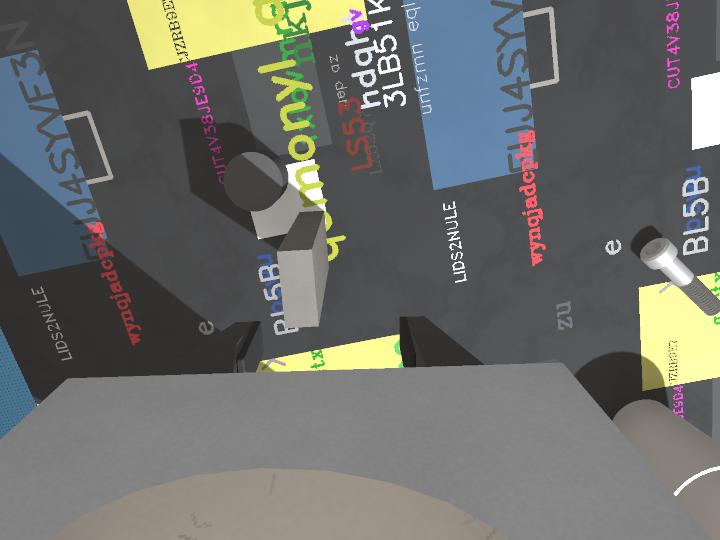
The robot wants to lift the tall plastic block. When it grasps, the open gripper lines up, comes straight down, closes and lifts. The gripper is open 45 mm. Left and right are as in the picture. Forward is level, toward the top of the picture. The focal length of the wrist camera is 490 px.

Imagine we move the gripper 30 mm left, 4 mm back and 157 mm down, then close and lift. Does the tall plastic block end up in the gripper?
Yes

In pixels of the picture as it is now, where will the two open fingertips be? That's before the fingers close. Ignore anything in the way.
(259, 236) and (330, 234)

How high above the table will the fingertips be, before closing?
91 mm

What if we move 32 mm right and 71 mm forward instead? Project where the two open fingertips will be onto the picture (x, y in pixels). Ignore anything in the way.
(358, 108) and (515, 103)

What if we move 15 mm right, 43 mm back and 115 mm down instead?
(328, 318) and (406, 315)

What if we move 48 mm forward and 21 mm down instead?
(265, 181) and (397, 177)

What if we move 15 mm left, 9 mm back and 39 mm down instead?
(243, 316) and (353, 313)

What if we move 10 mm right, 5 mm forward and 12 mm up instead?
(288, 338) and (436, 333)

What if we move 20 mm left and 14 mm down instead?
(212, 320) and (338, 316)

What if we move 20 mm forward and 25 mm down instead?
(271, 256) and (394, 252)

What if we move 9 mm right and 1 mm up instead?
(290, 337) and (427, 332)
